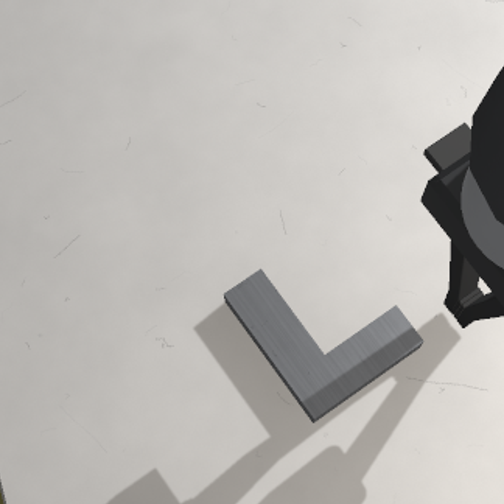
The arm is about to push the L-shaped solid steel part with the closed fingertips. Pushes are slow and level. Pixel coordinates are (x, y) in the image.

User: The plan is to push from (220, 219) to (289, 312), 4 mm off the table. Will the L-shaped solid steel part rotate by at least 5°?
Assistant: No.

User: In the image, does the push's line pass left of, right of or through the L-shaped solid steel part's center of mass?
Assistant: Through it

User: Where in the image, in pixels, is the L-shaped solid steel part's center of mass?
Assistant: (318, 347)

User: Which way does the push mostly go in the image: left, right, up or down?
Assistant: down
